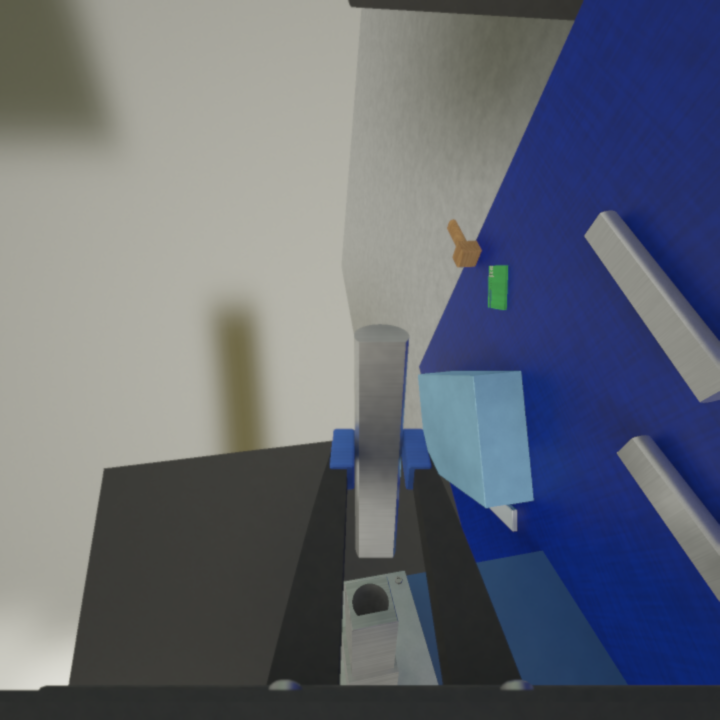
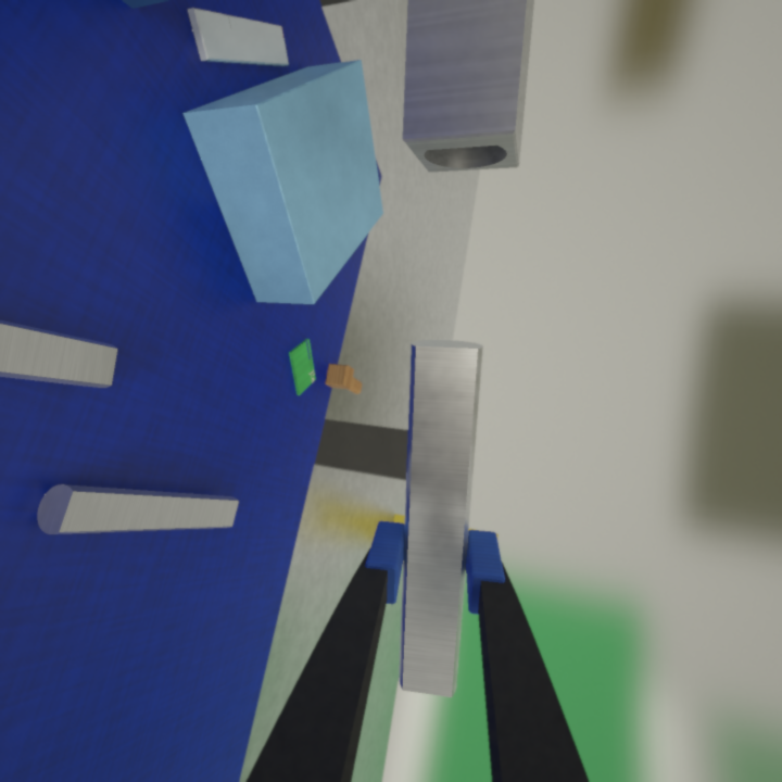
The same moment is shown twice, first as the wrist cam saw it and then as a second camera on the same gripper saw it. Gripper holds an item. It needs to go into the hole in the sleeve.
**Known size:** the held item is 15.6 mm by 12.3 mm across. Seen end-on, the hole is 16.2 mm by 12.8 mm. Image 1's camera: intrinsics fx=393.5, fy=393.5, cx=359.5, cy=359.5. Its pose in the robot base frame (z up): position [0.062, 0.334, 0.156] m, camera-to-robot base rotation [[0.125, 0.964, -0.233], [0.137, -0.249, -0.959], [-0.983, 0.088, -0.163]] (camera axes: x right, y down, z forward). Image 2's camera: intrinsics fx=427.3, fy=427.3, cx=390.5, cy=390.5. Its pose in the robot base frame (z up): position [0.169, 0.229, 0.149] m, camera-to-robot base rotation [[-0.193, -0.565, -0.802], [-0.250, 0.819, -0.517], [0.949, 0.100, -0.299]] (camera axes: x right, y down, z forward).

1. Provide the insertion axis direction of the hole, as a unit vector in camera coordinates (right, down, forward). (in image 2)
[0.04, -0.98, -0.21]
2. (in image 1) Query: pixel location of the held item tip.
[375, 547]
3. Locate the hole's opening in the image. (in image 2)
[465, 155]
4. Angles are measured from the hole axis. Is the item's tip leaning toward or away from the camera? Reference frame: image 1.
It's leaning toward the camera.
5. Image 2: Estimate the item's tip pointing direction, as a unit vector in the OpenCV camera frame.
[0.02, -0.97, -0.25]
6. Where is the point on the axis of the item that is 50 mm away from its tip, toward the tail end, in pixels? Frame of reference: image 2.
[435, 545]
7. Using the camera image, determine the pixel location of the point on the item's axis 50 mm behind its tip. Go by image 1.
[378, 447]
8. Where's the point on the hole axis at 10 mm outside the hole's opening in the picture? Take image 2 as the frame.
[461, 209]
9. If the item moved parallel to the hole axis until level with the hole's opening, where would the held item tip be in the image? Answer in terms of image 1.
[373, 600]
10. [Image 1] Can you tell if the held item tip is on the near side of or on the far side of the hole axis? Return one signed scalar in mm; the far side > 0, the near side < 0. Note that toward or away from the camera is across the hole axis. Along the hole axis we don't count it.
0.8
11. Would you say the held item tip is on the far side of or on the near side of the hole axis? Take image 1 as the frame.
far side
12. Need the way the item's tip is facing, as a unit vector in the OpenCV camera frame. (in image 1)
[0.00, 0.88, 0.47]
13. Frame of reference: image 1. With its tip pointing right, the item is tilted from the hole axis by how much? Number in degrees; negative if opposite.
0.6
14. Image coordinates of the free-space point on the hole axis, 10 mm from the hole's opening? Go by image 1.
[371, 588]
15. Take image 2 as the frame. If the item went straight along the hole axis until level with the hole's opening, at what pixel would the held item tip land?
[459, 157]
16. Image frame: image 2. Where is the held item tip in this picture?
[446, 344]
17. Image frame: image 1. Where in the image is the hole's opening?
[370, 601]
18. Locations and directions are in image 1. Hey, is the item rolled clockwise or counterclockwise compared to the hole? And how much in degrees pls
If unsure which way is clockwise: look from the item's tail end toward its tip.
clockwise, 10.7°
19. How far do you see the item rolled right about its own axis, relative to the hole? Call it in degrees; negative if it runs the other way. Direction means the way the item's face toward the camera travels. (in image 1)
-10.7
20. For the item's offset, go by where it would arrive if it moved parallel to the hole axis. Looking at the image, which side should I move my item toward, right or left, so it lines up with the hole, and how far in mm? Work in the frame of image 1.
Left, 1.1 mm
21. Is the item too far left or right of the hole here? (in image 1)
right
